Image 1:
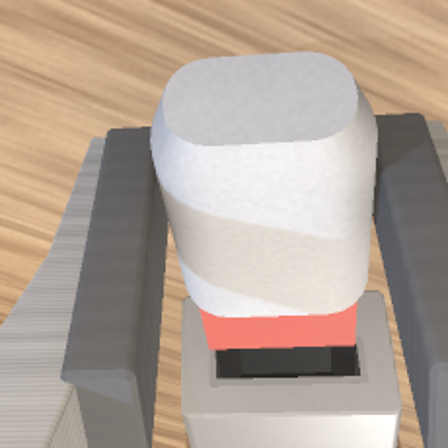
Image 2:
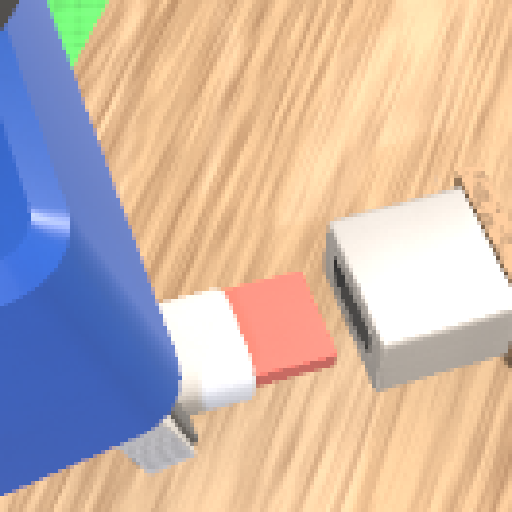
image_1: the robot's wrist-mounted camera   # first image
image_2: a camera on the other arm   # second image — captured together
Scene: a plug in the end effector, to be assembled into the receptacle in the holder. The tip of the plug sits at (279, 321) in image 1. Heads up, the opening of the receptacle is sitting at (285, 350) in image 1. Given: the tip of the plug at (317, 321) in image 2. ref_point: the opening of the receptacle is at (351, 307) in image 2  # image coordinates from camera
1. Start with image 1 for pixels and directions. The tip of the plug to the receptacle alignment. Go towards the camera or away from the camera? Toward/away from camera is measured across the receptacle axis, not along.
Towards
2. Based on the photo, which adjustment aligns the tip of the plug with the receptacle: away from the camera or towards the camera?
Towards
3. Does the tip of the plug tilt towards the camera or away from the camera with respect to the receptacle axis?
Away
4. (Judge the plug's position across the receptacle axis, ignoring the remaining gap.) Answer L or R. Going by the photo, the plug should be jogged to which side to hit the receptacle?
R
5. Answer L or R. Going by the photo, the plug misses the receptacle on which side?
L
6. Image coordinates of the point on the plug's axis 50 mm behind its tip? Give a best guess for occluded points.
(261, 126)
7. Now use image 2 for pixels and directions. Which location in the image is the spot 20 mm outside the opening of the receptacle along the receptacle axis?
(257, 333)
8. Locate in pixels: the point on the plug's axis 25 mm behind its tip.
(199, 352)
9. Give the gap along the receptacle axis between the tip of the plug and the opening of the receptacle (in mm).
7.6 mm
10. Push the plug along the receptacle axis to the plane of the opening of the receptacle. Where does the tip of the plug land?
(352, 311)
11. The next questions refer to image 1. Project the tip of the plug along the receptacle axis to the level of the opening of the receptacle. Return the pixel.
(281, 345)
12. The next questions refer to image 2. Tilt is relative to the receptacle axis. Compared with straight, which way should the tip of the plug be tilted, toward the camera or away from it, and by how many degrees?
Toward the camera, 3°
